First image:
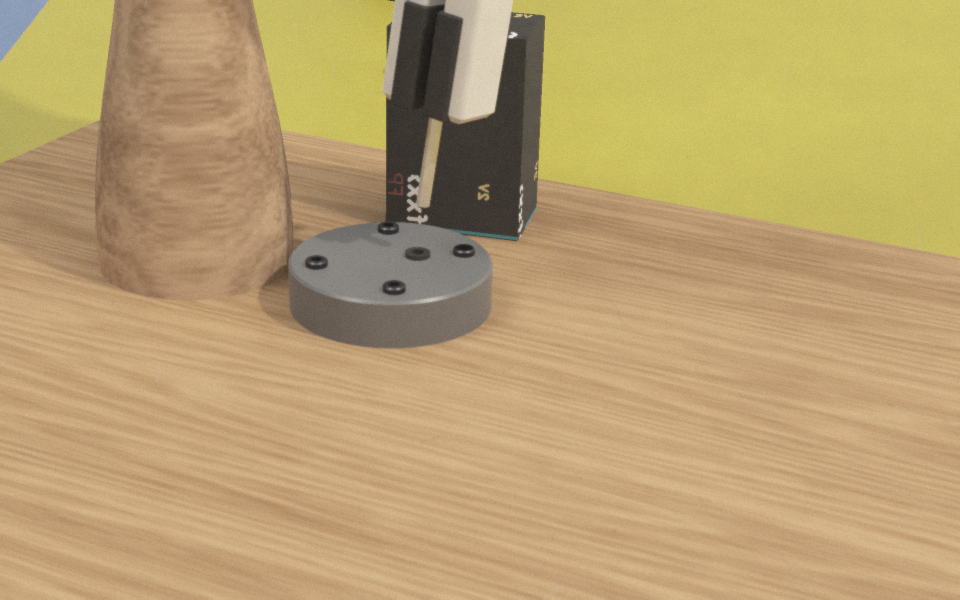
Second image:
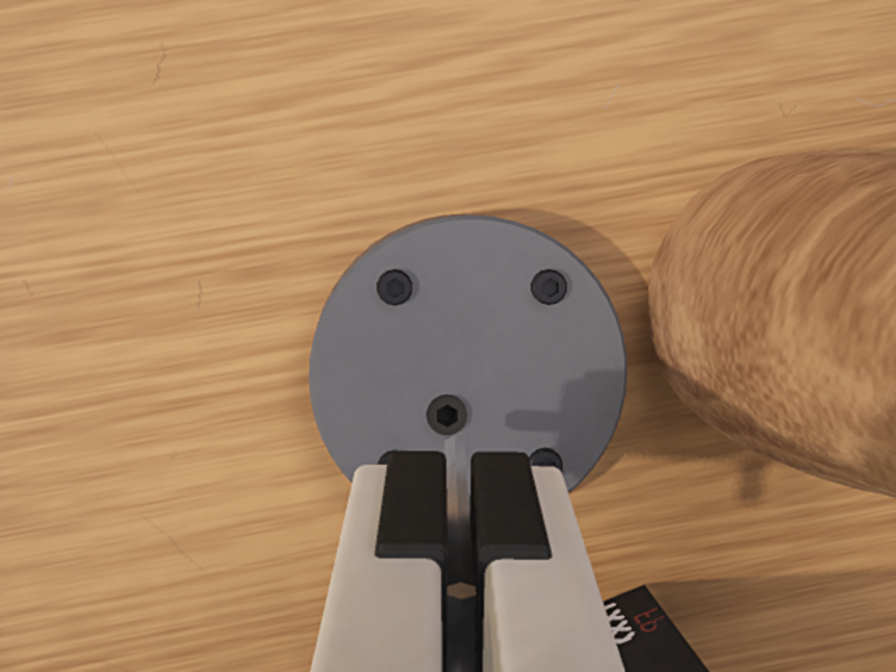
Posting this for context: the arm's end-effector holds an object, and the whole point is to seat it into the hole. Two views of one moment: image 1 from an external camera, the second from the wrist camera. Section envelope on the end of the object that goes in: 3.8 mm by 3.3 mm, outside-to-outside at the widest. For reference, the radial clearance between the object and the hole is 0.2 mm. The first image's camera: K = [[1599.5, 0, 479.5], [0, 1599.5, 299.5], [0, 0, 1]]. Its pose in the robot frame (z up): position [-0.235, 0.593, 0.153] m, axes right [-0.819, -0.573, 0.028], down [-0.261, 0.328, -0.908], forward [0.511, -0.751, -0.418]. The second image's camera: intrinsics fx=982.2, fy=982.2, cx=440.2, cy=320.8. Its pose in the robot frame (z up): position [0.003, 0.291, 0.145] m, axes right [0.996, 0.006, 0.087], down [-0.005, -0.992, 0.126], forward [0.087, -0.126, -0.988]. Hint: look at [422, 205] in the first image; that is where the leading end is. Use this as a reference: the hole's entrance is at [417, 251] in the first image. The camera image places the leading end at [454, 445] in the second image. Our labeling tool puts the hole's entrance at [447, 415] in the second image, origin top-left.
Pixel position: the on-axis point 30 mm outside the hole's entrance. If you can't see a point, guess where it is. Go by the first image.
[418, 153]

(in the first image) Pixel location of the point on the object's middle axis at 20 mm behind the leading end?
[432, 139]

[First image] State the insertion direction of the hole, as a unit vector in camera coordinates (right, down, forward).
[-0.03, 0.91, 0.42]

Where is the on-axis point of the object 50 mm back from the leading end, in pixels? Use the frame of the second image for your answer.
[460, 594]

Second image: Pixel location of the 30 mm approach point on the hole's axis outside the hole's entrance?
[465, 459]

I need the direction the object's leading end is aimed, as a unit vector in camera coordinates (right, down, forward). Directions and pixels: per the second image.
[0.00, -0.23, 0.97]

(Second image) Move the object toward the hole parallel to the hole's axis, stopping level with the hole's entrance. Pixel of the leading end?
[446, 426]

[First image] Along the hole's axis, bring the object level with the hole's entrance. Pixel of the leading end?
[421, 249]

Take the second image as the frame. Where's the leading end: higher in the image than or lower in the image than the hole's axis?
Lower

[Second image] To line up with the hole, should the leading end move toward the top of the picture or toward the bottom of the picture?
Up

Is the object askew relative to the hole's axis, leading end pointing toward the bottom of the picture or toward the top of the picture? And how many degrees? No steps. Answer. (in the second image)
Up, 6°

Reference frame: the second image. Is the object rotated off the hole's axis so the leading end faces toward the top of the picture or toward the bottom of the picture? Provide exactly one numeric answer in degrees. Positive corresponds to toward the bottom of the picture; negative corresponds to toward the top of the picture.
-6

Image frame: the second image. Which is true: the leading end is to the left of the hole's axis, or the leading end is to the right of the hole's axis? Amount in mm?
Left, 0.1 mm

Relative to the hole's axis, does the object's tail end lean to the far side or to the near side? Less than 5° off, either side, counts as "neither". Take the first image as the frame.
neither
